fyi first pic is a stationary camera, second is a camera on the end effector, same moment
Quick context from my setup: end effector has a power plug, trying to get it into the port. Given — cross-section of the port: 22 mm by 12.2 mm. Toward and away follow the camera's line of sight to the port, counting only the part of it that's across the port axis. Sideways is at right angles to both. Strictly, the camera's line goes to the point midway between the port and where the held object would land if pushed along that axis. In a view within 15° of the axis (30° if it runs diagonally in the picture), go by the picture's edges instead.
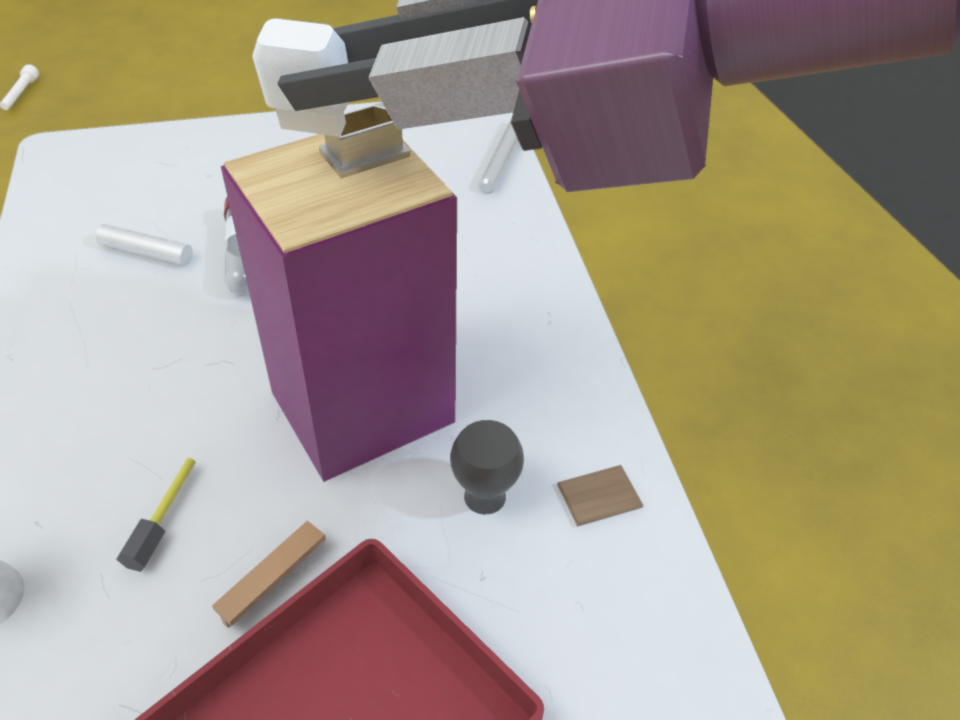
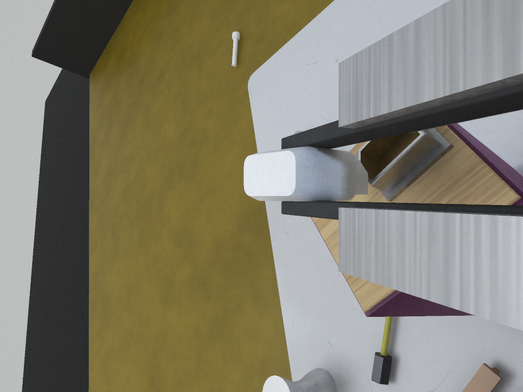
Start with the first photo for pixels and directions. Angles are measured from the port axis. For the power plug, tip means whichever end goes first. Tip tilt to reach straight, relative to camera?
11° toward the camera.
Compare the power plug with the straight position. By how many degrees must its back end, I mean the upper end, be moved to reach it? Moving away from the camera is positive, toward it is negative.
+11°
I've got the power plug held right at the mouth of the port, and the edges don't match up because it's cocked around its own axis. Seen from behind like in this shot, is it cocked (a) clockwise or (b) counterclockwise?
a
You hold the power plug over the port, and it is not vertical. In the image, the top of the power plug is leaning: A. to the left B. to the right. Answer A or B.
A
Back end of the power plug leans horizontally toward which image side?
Left
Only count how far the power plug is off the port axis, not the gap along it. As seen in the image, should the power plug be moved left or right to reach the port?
Right
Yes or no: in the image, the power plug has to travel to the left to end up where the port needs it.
No
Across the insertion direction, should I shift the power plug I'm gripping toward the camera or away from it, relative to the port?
I should shift it away from the camera.
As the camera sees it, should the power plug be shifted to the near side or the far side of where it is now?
the far side
